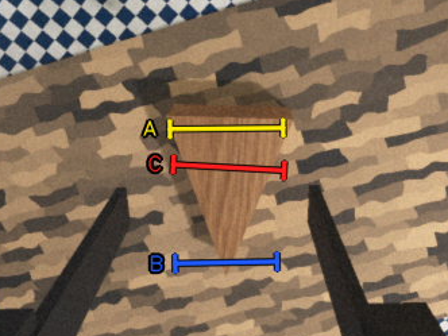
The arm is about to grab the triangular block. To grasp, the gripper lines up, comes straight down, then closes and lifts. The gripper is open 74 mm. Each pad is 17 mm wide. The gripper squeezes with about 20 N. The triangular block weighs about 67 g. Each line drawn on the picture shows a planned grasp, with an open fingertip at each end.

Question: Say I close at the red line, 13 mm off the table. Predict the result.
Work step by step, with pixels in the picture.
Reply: Open fingertips: [173, 164] and [284, 170]
Way in: clear.
The fingers overlap it by 12 mm from their tips.
Width at the pads: 56 mm
Once gripped, the pads press on it about 20° from head-on.
Weight: about 67 g
Center of mass: [229, 166], 0 mm horizontally from the middle of where it's gripped
The pads can hold that.
Answer: It's held firmly, and lifts cleanly.
